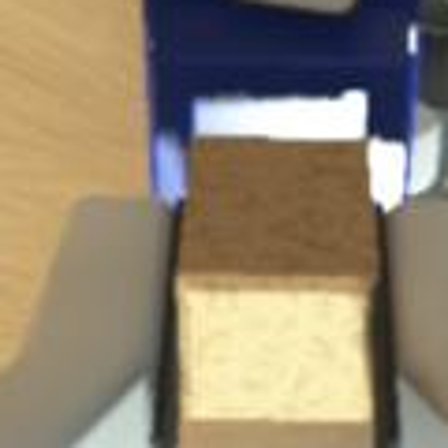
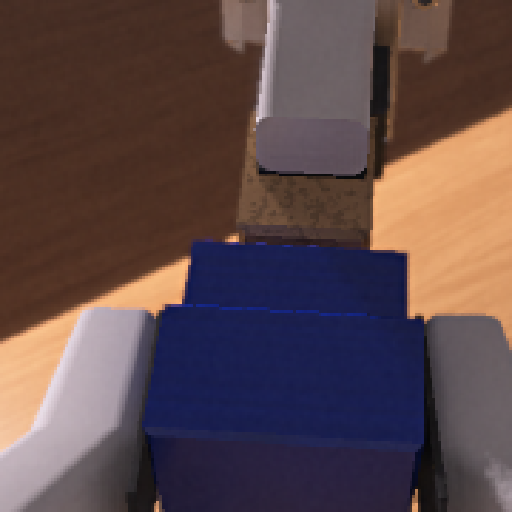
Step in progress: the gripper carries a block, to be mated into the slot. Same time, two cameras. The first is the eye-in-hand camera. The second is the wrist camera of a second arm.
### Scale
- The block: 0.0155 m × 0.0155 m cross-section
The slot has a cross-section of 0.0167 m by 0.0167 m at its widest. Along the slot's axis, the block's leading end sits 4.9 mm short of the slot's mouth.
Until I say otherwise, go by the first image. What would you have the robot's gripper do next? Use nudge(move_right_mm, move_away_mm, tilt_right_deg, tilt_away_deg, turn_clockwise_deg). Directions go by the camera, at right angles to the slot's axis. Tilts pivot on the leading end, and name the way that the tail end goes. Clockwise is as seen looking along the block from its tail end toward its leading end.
nudge(0.0, 0.0, 0, 0, 0)

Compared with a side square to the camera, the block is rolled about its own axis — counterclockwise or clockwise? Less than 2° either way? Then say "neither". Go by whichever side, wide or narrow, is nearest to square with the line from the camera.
neither
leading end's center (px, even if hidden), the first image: (279, 199)
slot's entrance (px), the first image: (280, 167)
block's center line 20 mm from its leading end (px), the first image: (277, 354)
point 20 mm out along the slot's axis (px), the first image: (278, 312)
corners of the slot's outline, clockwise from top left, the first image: (188, 90), (374, 93), (366, 238), (192, 235)
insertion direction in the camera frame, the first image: [0.00, -0.59, 0.81]
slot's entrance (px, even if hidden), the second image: (300, 308)
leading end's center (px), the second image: (303, 275)
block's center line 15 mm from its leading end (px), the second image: (311, 182)
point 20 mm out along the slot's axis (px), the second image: (311, 182)
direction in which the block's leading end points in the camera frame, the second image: [-0.08, 0.77, -0.63]
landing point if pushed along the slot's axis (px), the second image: (300, 308)
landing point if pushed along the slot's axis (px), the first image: (280, 167)

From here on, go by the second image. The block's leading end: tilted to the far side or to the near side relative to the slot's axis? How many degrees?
0.0°
